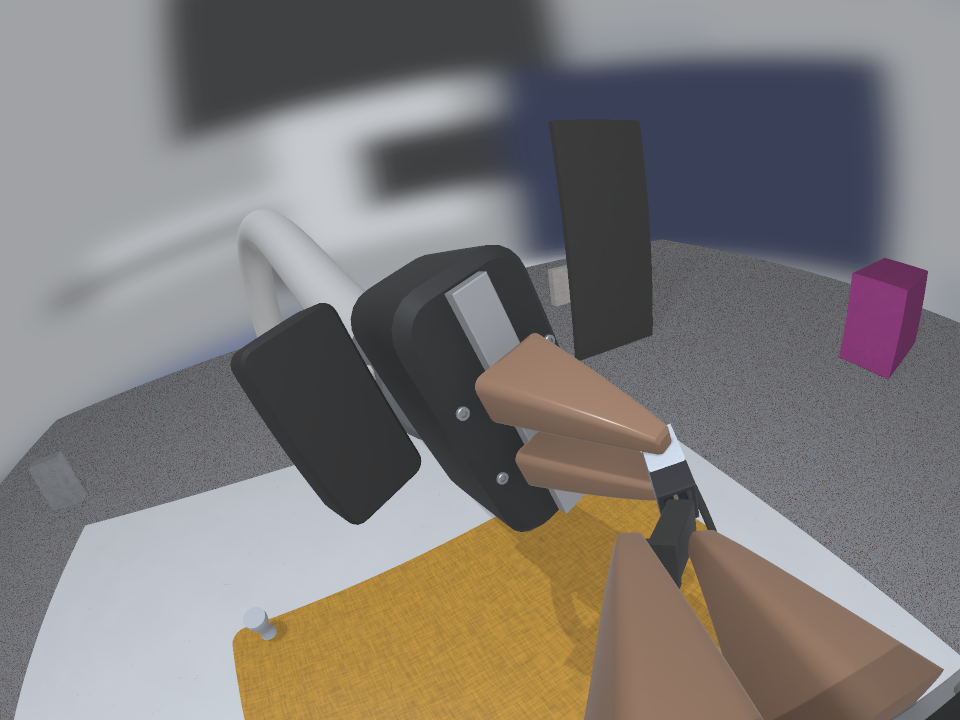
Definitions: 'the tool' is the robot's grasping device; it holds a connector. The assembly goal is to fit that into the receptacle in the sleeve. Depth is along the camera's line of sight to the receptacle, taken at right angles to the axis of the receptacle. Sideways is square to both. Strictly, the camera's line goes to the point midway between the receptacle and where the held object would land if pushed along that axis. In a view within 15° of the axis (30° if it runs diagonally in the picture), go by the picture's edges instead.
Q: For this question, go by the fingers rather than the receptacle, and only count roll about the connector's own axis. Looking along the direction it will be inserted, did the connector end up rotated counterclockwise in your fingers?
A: Yes

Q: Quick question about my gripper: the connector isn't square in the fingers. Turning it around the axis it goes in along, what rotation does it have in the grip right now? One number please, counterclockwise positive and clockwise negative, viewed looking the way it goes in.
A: 25.6°

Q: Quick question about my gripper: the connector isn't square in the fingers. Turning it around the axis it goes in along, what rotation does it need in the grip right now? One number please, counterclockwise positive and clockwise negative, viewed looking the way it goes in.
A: -25.6°

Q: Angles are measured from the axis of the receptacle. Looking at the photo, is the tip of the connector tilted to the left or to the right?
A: To the right.

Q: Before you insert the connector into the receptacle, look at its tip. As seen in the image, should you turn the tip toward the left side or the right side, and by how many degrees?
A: The left side, 23.9 degrees

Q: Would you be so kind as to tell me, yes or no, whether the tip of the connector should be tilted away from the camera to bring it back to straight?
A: No

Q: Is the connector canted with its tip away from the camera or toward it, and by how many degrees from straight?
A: Tip away from the camera, 24.6°
